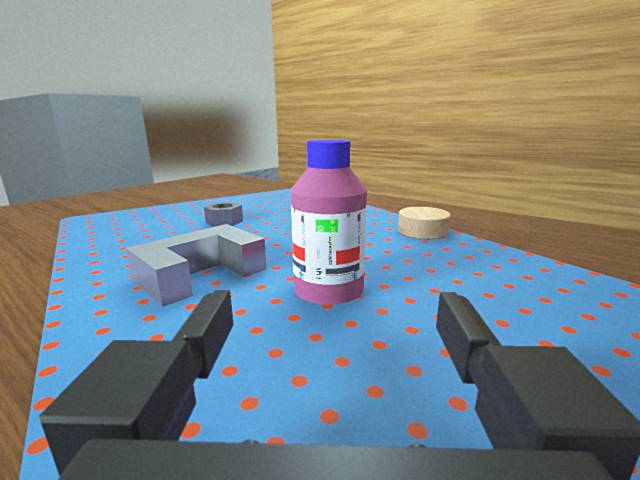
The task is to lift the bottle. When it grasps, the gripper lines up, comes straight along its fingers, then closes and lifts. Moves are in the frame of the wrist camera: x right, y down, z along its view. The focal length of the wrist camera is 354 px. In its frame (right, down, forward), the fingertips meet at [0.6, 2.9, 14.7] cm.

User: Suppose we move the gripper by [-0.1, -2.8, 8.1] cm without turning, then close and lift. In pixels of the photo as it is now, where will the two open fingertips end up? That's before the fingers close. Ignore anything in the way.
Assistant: [261, 240] and [393, 240]

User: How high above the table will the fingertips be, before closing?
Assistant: 4.5 cm

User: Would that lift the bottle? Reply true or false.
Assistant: false
